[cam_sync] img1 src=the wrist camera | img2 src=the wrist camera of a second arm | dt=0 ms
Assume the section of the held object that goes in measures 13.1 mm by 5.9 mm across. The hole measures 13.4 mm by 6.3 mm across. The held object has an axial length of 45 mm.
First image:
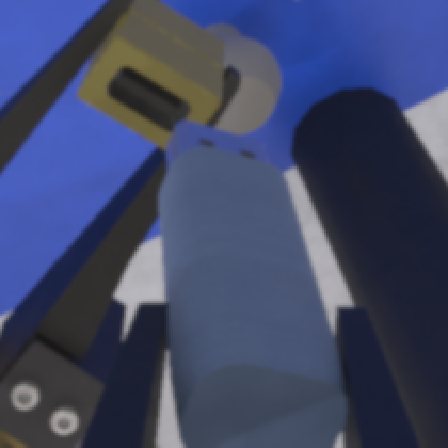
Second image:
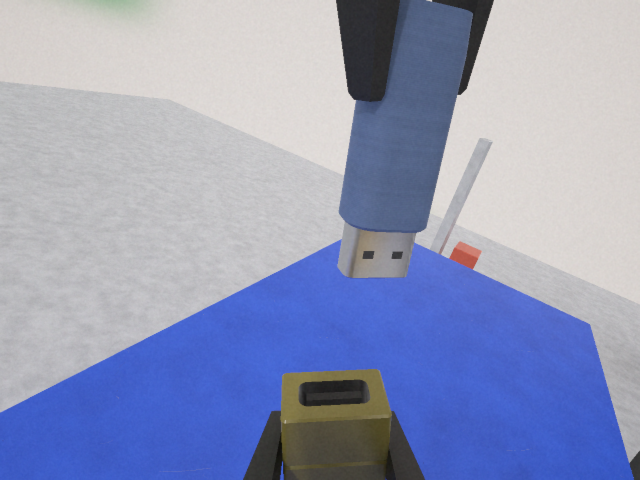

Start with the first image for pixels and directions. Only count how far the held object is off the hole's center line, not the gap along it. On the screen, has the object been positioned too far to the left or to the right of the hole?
It has been positioned too far to the right.
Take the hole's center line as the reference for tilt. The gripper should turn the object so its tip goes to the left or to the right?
So the tip goes to the right.
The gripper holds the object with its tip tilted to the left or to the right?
The tip is tilted to the left.
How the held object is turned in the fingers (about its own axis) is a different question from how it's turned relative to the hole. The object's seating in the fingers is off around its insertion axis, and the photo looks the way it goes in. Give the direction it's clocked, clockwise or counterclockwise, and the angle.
clockwise, 21°
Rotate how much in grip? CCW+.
+21°
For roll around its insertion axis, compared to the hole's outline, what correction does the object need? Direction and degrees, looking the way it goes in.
Clockwise 13°
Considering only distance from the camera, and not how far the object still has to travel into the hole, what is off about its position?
It is too close to the camera
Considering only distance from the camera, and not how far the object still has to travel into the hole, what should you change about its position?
Move it farther from the camera
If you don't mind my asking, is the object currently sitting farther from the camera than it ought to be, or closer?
closer
